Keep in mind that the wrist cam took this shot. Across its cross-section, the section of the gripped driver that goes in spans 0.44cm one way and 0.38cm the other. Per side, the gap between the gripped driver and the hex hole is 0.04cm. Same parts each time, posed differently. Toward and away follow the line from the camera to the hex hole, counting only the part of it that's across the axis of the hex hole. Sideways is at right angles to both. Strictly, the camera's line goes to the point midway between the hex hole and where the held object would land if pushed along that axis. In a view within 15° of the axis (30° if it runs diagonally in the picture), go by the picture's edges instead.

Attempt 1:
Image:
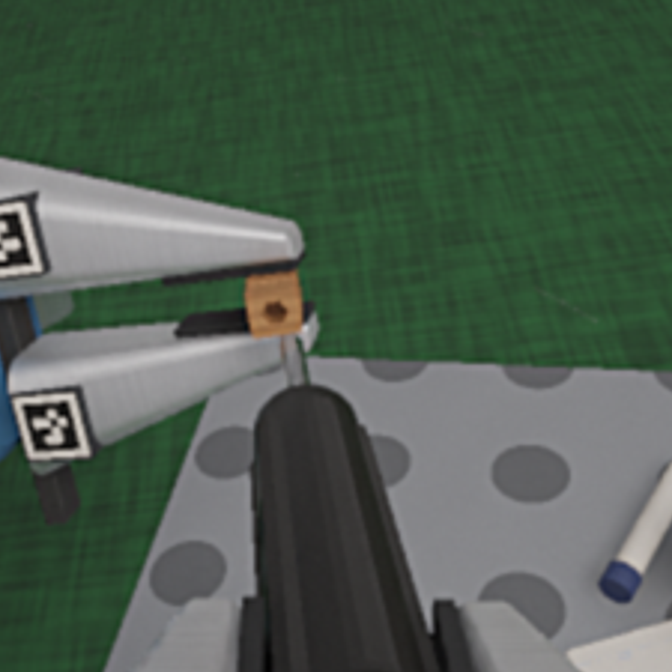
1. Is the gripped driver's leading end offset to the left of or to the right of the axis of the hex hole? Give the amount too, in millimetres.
3.2 mm right
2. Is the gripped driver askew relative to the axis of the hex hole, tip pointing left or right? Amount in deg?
2.8° left
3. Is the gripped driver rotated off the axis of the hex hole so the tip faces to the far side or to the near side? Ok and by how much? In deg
0.4° to the far side
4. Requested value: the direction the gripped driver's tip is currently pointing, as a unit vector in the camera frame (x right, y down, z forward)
[-0.02, -0.29, 0.96]

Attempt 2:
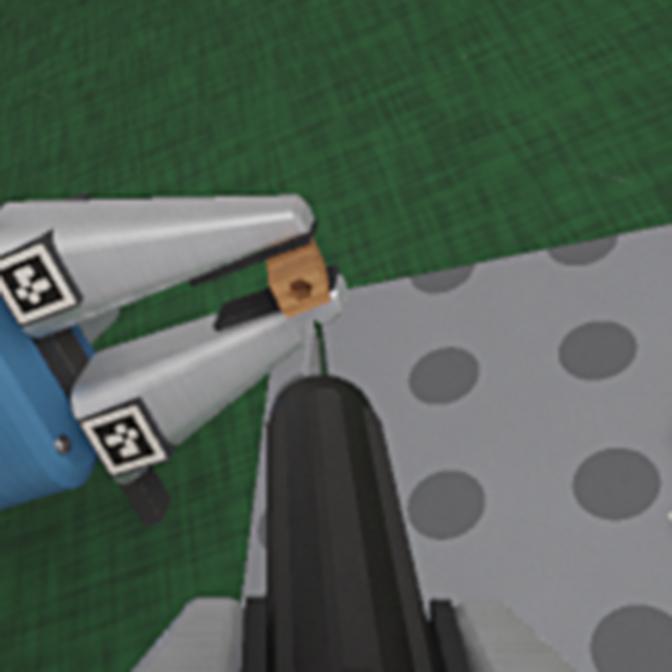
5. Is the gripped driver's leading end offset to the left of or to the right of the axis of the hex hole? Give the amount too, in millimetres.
1.2 mm right
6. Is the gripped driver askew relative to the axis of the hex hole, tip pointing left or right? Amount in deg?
0.8° right
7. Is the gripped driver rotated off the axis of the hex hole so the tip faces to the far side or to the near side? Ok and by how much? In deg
3.1° to the far side
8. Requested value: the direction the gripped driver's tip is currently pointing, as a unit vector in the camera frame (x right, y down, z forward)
[0.01, -0.32, 0.95]

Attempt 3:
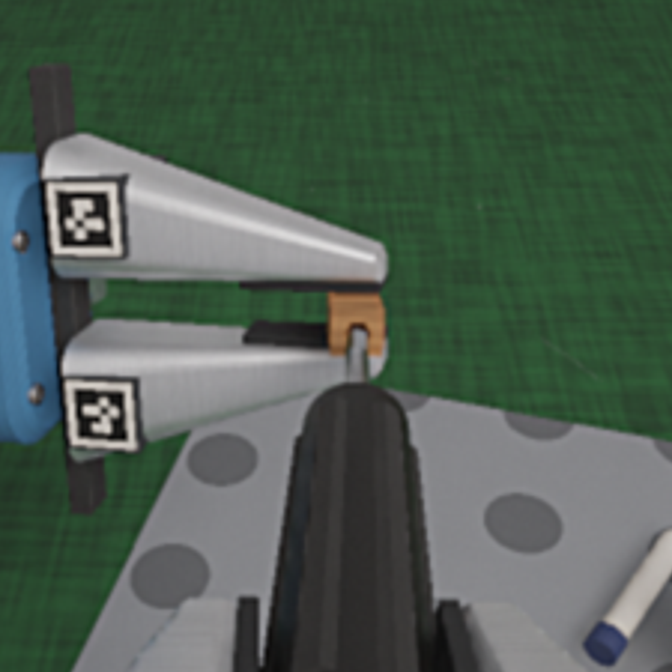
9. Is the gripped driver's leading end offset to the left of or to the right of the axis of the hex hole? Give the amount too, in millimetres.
0.1 mm left
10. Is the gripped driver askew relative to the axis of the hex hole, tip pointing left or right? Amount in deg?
4.3° right
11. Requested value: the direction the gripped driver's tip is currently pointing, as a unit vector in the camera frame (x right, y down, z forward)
[0.10, -0.30, 0.95]

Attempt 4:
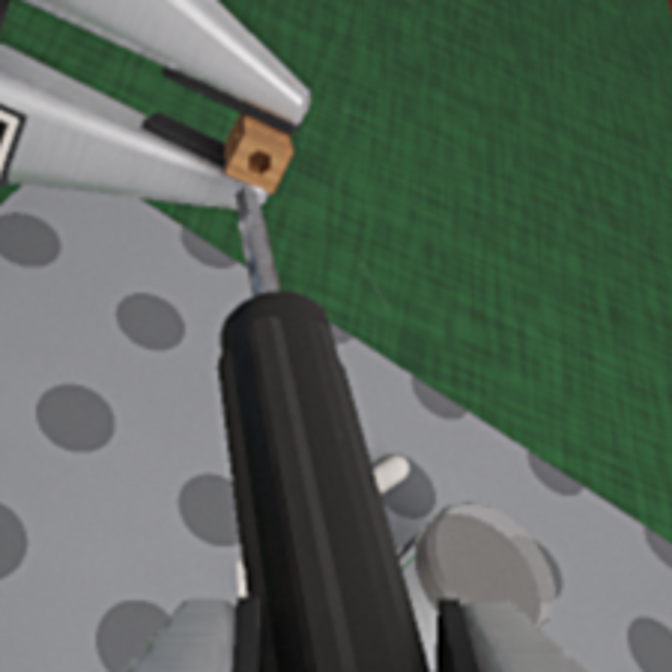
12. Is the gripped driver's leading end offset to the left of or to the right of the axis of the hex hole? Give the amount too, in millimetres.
2.9 mm left
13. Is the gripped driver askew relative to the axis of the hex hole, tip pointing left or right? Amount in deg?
3.6° left
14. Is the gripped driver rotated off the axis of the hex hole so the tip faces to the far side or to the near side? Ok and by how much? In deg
10.6° to the near side
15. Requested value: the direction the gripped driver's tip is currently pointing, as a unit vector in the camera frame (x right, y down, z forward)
[-0.11, -0.57, 0.82]

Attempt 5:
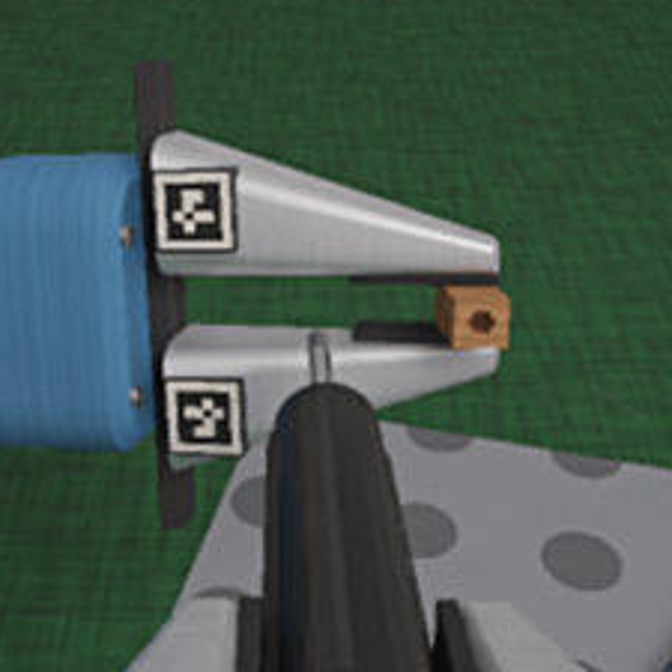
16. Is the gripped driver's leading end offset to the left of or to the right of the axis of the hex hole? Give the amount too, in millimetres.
28.7 mm left
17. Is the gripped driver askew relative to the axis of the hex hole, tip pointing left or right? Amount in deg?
3.6° right
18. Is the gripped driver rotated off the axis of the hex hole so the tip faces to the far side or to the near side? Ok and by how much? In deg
3.6° to the near side
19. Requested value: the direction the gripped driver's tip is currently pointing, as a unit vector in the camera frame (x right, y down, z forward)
[0.03, -0.30, 0.95]

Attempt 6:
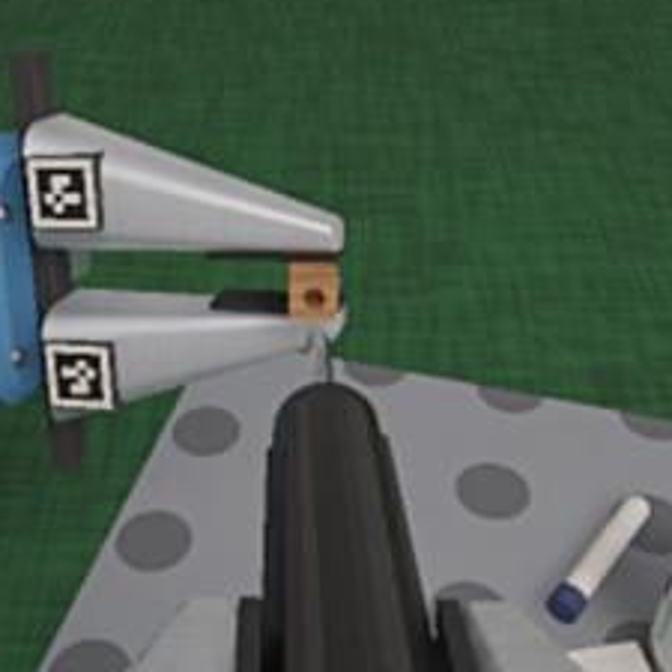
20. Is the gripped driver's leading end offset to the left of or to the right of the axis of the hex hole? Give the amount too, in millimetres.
0.0 mm
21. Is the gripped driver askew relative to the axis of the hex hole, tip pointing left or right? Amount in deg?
0.0°
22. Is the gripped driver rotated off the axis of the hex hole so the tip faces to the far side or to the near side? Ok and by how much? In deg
0.0°
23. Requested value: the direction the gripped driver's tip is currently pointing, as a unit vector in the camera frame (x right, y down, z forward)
[0.03, -0.30, 0.95]

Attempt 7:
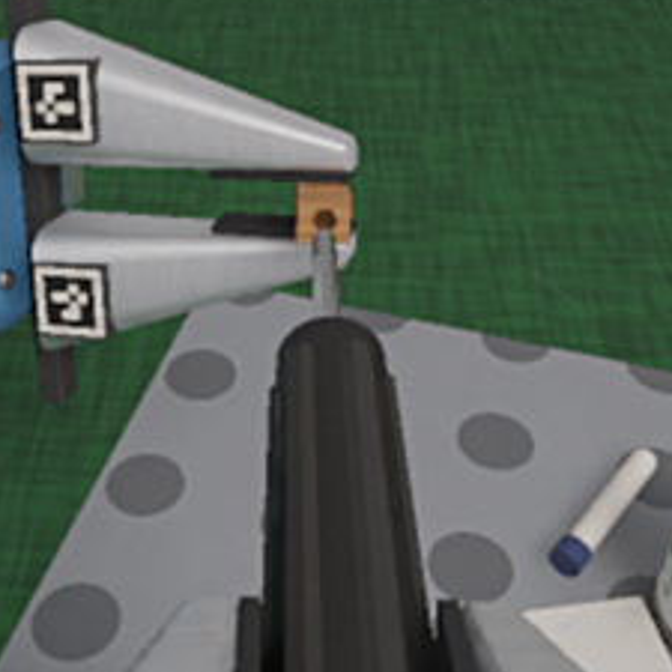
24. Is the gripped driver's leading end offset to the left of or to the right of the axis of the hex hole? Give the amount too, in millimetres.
0.5 mm left
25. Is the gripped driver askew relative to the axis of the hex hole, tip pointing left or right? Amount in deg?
1.8° right
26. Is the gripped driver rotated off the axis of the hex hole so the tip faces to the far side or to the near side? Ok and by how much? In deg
9.9° to the near side
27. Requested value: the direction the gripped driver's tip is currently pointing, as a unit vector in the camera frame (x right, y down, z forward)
[0.03, -0.49, 0.87]
